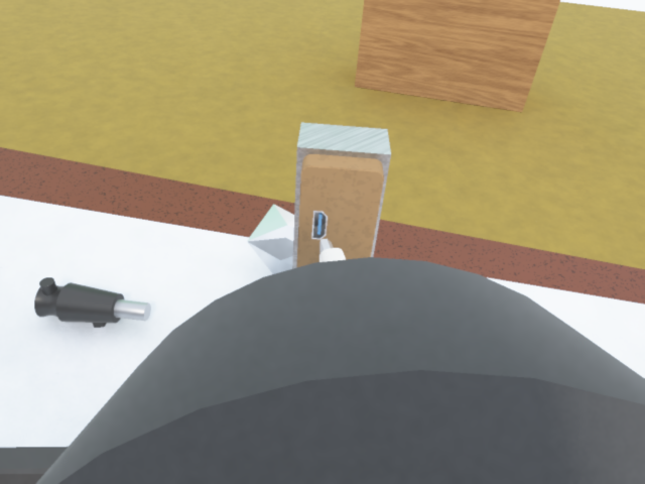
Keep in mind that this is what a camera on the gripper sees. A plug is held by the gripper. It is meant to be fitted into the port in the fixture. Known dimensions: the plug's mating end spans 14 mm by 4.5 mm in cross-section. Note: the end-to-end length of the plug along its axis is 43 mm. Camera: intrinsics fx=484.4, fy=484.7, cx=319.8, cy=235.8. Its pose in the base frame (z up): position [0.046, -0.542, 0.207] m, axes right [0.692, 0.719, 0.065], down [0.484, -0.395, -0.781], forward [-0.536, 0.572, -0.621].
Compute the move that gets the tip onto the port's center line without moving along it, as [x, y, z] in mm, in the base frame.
[-2.1, -2.0, -5.1]
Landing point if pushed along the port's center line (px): [326, 216]

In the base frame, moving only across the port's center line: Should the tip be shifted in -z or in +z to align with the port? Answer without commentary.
-z
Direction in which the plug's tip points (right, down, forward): [-0.22, -0.63, 0.75]
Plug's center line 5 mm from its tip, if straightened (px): [324, 259]

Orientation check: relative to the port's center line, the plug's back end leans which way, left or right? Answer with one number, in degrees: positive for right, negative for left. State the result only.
15
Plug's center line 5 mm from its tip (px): [327, 259]

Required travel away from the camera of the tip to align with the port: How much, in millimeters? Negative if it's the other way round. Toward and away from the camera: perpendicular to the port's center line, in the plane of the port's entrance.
5.1

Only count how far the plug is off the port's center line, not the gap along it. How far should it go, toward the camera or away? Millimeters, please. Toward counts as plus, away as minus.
-5.1 mm
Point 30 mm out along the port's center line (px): [316, 270]

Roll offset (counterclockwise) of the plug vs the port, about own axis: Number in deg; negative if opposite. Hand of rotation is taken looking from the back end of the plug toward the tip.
2
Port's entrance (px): [319, 225]

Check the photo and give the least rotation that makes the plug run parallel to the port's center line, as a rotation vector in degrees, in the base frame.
[0, 0, -15]
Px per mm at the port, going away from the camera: 1.8
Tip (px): [325, 251]

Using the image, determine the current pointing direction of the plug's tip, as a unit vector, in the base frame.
[-0.85, 0.52, 0.01]
